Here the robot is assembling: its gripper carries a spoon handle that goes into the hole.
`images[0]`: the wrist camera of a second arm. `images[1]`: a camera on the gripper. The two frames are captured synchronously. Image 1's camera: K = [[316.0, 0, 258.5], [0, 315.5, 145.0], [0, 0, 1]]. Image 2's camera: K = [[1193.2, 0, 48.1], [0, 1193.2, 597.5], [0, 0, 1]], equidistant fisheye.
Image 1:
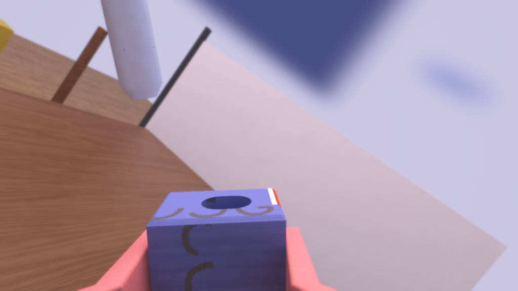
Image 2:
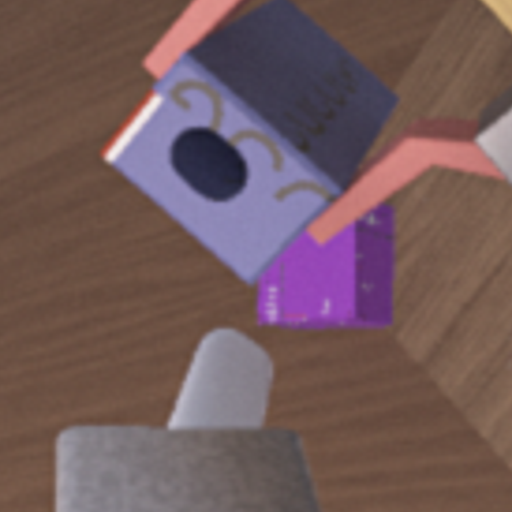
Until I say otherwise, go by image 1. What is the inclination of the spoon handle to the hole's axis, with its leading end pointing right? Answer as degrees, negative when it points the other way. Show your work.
Leading end at [144, 97]
20 mm back along its center line: [130, 26]
If it were straight, that would be at [138, 28]
The difference has a component of 7.3 px left
At about 3.72 px/mm, that's 7.3 / 3.72 = 2.0 mm
Its tail end leans asin(2.0 / 20) = 6° that way, so its leading end points right
So: 6
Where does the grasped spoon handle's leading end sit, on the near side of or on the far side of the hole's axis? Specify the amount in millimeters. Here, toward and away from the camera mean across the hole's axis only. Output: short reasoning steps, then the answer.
Image 1: leading end at [144, 97], hole at [226, 202]
Image 2: leading end at [238, 353], hole at [208, 164]
Let g be the gap along the axis, d the offset away from image 1's camera, and s the offset to the right in image 1
s ≈ -22.0 mm
In image 1 it looks 32.3 mm out along the axis: 0.94 g + 0.33 d + 0.04 s = 32.3
In image 2 it looks 17.2 mm out along the axis: 0.38 g + 0.9 d + 0.23 s = 17.2
Solving: g = 31.2 mm, d = 11.5 mm
So: far side, 11.5 mm
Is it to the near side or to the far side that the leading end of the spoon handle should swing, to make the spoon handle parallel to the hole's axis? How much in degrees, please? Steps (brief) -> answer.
If it were straight, the spoon handle would be seen about 89° from end-on
It's seen about 82° from end-on
Its tail end leans 89 - 82 = 7° to the near side, so its leading end points to the far side
So: near side, 7°
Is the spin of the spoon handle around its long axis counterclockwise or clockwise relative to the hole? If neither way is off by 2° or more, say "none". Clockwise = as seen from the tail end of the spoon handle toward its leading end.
counterclockwise
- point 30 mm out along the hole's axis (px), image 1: [222, 100]
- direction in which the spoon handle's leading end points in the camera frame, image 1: [0.09, 0.95, 0.32]
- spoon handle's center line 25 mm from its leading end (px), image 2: [219, 418]
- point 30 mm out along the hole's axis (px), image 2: [155, 215]
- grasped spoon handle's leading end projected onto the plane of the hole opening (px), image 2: [282, 283]
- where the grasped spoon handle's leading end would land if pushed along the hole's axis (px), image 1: [152, 197]
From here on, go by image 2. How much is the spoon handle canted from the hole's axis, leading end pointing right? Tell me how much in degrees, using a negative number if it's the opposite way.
-8
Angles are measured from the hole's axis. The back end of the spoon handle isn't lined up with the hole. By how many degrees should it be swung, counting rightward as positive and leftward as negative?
-8°
